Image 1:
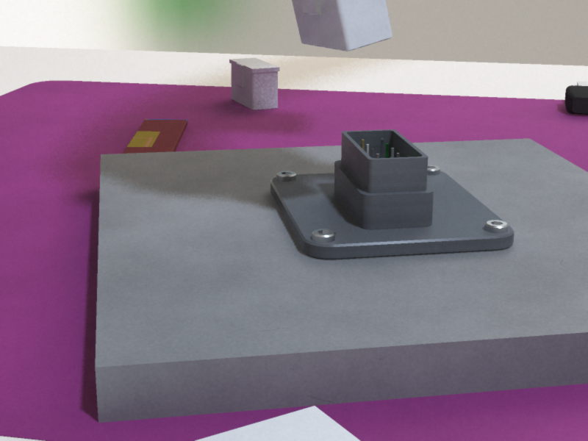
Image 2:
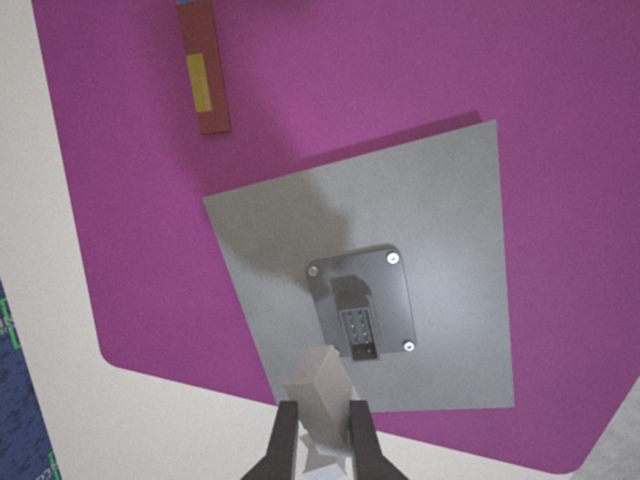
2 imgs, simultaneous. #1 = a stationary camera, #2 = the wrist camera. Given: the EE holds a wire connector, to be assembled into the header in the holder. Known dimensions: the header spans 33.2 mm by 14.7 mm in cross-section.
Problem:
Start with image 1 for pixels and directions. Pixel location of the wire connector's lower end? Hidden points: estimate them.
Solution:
[345, 40]

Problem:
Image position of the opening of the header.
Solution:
[382, 143]

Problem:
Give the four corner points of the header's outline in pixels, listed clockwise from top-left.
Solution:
[345, 131], [392, 130], [423, 156], [372, 158]

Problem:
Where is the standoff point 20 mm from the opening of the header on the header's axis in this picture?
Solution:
[385, 75]

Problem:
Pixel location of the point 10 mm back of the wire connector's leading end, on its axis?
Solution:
[337, 5]

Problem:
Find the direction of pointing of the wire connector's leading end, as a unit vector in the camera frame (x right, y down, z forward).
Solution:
[0.22, 0.92, 0.32]

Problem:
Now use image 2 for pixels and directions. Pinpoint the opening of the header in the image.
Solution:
[359, 336]

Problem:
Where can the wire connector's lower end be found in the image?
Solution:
[334, 376]

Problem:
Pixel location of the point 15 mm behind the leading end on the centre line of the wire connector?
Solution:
[322, 405]

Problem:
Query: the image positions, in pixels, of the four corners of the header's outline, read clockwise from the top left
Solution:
[340, 312], [367, 308], [378, 358], [353, 361]

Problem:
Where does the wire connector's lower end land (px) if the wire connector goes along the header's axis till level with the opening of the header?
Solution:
[339, 334]

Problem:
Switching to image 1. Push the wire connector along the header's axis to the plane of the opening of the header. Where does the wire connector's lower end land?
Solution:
[343, 142]

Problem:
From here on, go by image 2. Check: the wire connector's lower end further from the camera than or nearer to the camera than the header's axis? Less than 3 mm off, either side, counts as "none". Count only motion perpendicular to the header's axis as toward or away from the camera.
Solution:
none

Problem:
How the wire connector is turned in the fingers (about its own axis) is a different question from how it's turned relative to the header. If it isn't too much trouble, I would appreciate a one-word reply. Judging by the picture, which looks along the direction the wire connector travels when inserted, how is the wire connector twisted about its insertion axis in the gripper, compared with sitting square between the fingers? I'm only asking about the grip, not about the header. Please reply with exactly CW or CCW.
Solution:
CCW

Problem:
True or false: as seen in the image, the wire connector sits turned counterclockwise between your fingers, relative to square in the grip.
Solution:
True

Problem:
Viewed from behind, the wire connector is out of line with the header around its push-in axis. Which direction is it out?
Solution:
Counterclockwise

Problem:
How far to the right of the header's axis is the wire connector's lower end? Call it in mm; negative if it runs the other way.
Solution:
-11

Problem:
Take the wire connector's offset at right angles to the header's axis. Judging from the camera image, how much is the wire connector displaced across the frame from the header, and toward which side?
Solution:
11 mm toward the left

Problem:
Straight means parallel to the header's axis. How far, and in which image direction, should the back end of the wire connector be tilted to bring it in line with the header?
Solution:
13° to the right

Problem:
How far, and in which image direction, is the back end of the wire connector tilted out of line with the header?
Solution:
13° to the left

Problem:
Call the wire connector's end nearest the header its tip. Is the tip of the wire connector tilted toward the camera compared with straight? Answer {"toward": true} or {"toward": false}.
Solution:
{"toward": true}

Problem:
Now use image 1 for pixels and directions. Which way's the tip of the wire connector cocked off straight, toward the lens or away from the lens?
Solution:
Away

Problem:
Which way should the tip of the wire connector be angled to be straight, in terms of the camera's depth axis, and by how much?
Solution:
Toward the camera, 3°
